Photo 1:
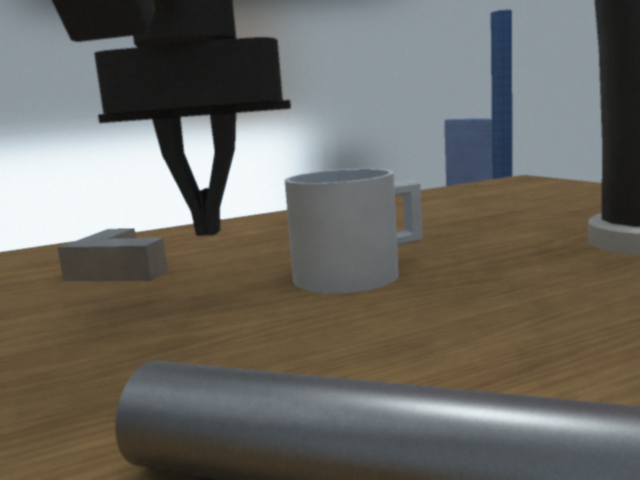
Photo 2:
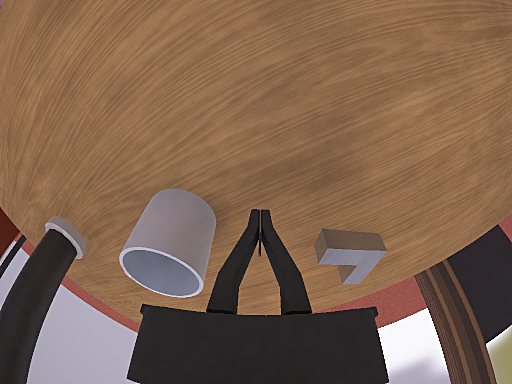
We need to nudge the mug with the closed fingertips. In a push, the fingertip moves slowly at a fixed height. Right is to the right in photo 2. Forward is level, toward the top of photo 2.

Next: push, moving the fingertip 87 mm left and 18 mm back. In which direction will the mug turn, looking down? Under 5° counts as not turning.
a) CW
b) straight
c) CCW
c
